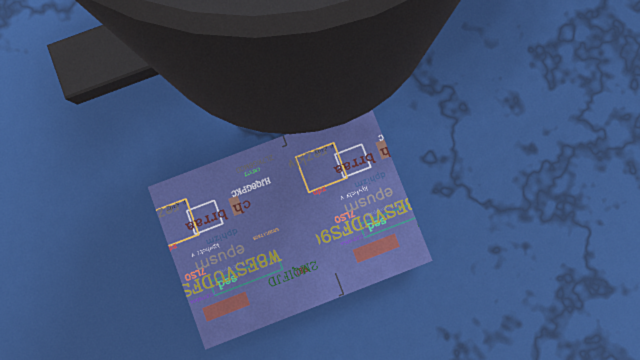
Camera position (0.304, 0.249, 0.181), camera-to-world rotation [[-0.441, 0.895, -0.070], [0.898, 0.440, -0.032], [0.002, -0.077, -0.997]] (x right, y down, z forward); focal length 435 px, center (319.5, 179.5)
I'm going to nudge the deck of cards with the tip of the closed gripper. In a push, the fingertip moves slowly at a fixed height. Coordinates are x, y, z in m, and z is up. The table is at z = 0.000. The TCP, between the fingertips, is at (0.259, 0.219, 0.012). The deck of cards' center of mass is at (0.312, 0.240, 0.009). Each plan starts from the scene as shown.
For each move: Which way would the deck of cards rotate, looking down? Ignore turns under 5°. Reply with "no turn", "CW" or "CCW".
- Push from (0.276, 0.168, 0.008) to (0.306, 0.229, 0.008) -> no turn
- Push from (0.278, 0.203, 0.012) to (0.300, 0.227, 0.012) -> no turn
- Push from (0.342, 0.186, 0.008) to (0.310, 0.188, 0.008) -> CW
